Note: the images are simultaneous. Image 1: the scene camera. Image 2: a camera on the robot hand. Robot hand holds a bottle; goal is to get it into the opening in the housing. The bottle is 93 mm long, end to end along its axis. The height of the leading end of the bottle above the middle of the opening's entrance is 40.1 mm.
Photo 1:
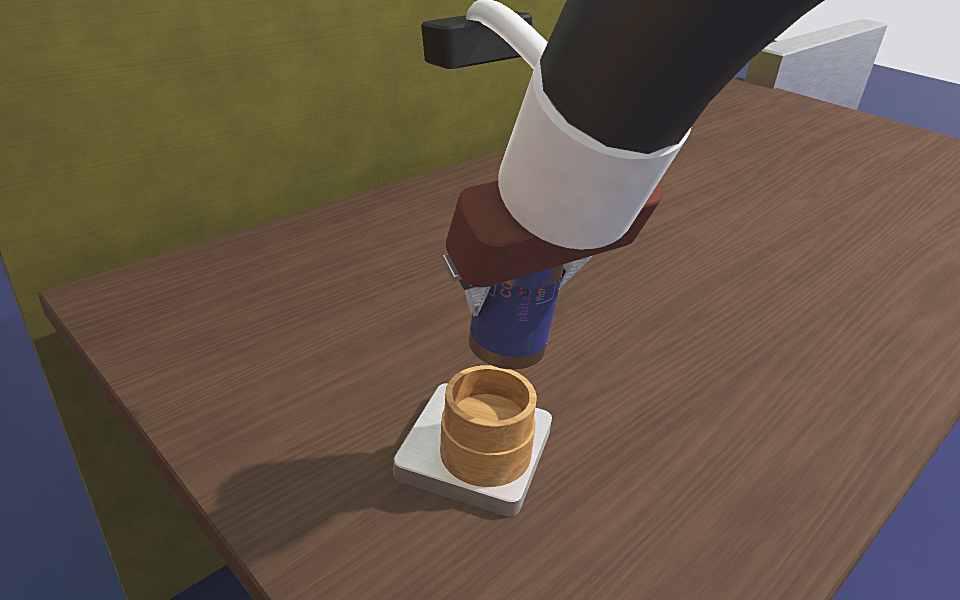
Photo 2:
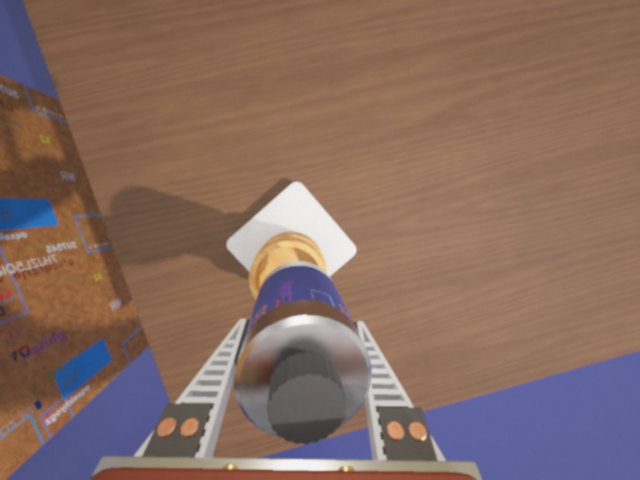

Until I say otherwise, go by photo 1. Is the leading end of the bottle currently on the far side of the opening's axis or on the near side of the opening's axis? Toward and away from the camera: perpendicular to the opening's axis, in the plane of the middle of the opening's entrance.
far side

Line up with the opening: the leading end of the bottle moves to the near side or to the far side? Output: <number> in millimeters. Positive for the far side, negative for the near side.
-3

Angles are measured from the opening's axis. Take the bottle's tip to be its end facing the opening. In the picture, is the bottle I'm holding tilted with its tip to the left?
Yes

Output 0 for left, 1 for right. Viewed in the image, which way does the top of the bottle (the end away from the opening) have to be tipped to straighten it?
0

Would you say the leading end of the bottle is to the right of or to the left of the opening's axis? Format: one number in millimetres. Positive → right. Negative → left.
7

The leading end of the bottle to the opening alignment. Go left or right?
left
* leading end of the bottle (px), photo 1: (506, 346)
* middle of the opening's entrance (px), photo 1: (491, 393)
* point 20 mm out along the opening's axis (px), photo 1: (493, 371)
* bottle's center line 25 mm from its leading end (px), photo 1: (511, 316)
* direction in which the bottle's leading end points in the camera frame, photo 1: [-0.12, 0.82, 0.56]
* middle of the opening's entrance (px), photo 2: (288, 279)
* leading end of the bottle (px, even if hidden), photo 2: (297, 297)
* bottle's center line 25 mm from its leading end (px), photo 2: (299, 314)
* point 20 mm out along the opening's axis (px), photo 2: (287, 287)
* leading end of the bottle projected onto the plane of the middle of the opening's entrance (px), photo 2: (298, 280)
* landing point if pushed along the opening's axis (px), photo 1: (501, 391)
